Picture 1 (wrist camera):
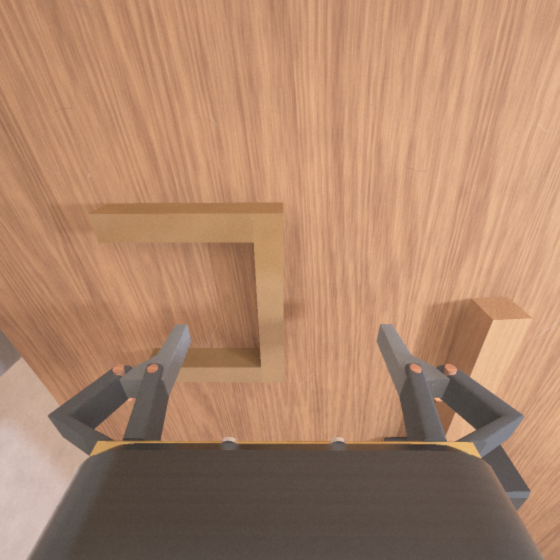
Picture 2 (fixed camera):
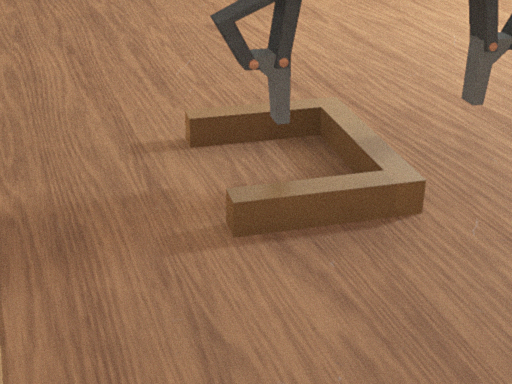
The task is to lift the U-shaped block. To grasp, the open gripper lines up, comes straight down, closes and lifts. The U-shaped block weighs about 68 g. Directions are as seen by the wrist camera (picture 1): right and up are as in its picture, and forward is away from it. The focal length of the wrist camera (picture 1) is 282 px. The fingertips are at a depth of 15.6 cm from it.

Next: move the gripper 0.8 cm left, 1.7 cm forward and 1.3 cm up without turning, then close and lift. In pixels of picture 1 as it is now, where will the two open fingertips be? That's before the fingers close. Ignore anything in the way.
(184, 307) and (354, 307)

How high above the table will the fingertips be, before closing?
1.1 cm

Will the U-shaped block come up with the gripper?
Yes
